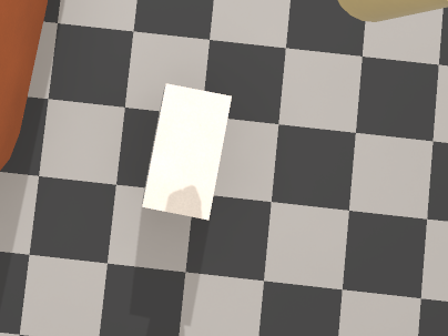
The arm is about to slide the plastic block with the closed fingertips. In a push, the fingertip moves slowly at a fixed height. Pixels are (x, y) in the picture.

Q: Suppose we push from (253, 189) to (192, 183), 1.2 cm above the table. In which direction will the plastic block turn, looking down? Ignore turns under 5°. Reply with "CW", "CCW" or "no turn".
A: CW
